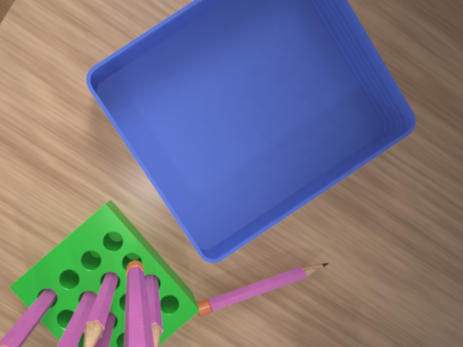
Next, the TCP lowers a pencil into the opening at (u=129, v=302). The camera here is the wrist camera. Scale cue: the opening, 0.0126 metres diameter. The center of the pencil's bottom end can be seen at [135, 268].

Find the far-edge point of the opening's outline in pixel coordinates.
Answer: [127, 312]
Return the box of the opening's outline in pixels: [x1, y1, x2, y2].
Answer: [119, 293, 138, 312]
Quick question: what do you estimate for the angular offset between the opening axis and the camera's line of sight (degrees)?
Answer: 25
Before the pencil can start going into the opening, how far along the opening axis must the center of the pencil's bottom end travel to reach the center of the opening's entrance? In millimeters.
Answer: 19 mm
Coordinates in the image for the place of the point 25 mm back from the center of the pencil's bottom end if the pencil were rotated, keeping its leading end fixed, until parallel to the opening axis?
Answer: [132, 285]
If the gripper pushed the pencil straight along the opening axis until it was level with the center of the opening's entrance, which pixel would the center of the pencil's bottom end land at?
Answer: [136, 258]
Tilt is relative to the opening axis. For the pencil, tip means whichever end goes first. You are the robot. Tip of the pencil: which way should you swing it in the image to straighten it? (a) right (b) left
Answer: a
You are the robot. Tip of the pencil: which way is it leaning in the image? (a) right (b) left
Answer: b
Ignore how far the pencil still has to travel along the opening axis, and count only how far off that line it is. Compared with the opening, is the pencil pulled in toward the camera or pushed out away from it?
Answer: Pulled in
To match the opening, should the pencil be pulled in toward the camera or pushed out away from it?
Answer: Pushed out
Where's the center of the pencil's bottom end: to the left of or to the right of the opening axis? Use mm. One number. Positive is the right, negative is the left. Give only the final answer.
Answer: 1
